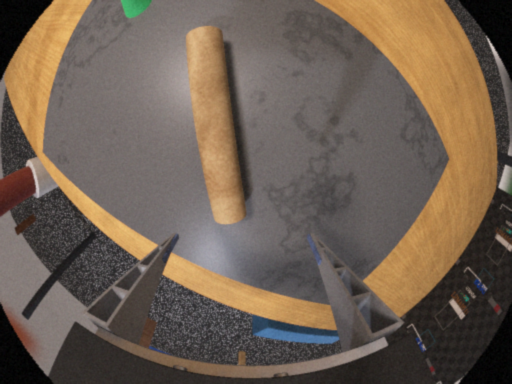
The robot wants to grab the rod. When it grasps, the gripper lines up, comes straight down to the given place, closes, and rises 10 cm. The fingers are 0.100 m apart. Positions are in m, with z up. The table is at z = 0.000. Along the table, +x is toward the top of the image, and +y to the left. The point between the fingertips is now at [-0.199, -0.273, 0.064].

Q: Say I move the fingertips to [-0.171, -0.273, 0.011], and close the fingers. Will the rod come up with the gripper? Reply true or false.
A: true

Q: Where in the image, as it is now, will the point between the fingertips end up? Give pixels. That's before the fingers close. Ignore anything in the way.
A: [244, 179]
